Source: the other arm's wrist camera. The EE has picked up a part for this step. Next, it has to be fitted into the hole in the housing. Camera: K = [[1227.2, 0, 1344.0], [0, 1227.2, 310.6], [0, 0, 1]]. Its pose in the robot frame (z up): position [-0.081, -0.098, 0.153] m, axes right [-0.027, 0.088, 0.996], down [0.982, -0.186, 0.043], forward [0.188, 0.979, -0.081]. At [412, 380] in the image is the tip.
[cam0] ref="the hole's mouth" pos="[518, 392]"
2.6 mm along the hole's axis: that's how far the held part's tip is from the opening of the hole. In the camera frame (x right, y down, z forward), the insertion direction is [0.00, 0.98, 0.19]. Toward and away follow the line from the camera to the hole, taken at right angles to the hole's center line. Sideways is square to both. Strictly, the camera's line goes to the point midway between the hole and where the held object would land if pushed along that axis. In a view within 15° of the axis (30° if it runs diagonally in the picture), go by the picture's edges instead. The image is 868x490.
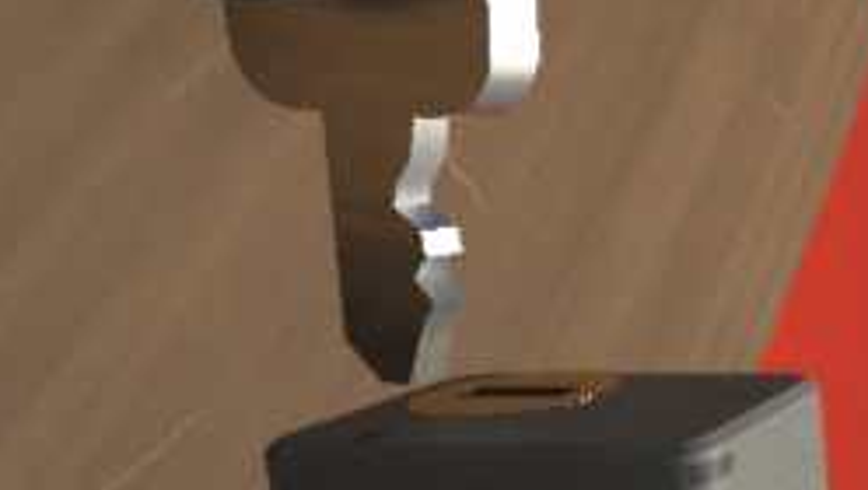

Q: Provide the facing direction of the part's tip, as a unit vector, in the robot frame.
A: [1.00, -0.01, -0.02]
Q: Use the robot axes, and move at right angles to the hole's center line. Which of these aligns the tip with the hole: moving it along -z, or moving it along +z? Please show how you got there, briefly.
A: Move right ≈ 6.5 mm, along [-0.02, 0.66, 0.75]
Move farther from the camera ≈ 3.3 mm, along [0.02, 0.75, -0.66]
z: 6.5 × 0.75 + 3.3 × -0.66 = 2.7 mm
So: +z
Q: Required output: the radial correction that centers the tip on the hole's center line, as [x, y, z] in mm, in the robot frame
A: [-0.1, 6.8, 2.7]
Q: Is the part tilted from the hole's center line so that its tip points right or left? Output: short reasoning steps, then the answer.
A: Tip at [412, 380]
20 mm back along its center line: [388, 110]
If it were straight, that would be at [373, 110]
The difference has a component of 14.7 px right
At about 17.53 px/mm, that's 14.7 / 17.53 = 0.8 mm
Its back end leans asin(0.8 / 20) = 2° that way, so its tip points left
So: Left
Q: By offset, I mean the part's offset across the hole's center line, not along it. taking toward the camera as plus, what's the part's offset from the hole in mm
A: +3.3 mm
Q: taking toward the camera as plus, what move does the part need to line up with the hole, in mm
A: -3.3 mm
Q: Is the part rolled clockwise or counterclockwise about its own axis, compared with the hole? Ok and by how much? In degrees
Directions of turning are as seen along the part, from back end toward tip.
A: 11° clockwise
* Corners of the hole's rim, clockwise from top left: [450, 397], [477, 387], [584, 387], [560, 397]
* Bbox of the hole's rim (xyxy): [450, 387, 584, 397]
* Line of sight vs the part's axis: 77°
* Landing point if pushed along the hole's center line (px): [417, 413]
